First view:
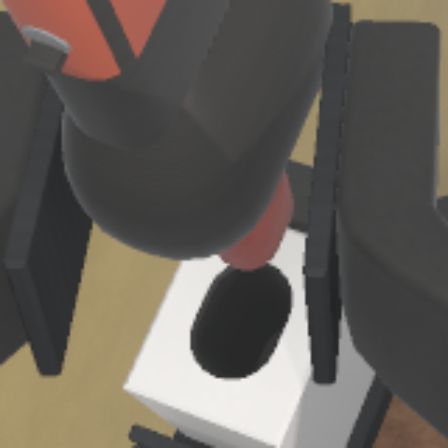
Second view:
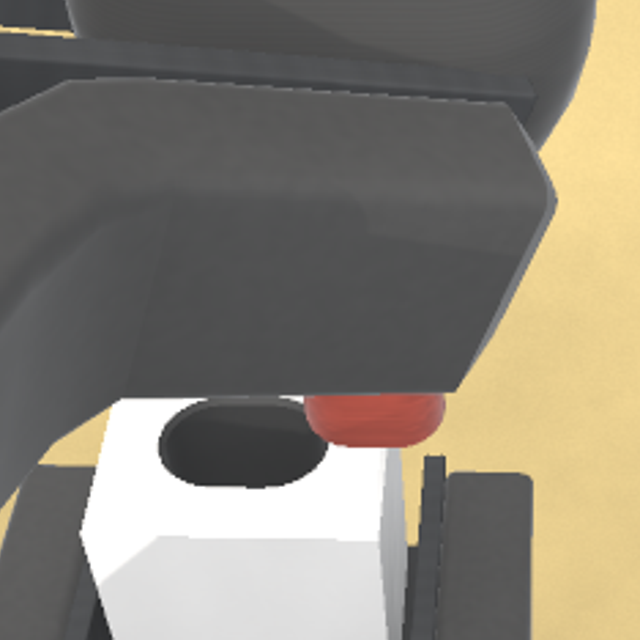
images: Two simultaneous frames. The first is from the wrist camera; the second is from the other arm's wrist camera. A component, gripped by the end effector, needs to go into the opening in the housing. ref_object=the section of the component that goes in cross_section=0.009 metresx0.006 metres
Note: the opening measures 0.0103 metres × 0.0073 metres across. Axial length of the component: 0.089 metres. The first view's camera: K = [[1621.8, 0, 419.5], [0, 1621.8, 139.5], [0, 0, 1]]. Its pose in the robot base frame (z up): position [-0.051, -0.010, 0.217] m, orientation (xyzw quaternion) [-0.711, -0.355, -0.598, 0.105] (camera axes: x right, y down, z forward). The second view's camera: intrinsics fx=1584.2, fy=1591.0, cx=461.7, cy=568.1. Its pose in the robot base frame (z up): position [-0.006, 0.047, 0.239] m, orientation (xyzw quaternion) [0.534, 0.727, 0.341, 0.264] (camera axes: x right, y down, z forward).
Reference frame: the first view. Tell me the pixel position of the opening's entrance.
x=241, y=318
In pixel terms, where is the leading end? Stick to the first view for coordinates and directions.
x=254, y=223
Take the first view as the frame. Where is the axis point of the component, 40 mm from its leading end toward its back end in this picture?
x=189, y=48
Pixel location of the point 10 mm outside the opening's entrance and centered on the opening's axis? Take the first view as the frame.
x=210, y=285
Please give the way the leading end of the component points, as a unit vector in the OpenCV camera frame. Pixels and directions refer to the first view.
[0.01, 0.34, 0.94]
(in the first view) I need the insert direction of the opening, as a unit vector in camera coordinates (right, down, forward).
[0.15, 0.38, 0.91]
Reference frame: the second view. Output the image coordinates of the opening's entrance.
x=243, y=441
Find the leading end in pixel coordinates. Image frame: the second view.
x=375, y=411
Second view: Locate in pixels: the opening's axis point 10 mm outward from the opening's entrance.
x=223, y=324
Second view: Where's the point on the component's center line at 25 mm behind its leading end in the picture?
x=346, y=119
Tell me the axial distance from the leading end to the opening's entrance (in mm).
0.5 mm
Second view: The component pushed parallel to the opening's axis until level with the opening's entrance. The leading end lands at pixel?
x=376, y=417
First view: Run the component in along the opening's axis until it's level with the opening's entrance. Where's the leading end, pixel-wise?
x=256, y=225
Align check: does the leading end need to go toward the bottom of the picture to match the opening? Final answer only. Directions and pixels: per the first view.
Yes
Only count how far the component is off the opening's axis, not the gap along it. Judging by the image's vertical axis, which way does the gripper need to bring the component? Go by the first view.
Down
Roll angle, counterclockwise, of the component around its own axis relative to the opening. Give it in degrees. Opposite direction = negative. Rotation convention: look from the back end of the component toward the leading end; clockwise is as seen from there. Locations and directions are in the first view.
0.7
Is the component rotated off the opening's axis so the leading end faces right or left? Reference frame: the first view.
Left
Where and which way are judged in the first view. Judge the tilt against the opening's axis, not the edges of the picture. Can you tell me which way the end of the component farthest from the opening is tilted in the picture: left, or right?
Right
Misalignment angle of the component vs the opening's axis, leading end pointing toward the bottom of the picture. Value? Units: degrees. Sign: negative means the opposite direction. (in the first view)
-2.6
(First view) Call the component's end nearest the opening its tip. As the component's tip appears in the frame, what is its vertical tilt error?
Tip tilted up
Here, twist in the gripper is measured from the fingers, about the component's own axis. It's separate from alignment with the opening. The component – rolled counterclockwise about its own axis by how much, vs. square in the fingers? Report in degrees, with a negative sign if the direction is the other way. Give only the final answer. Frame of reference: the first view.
-19.2
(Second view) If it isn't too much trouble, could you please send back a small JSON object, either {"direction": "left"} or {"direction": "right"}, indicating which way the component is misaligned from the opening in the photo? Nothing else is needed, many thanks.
{"direction": "right"}
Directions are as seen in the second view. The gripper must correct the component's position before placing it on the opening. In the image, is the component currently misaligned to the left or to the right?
To the right
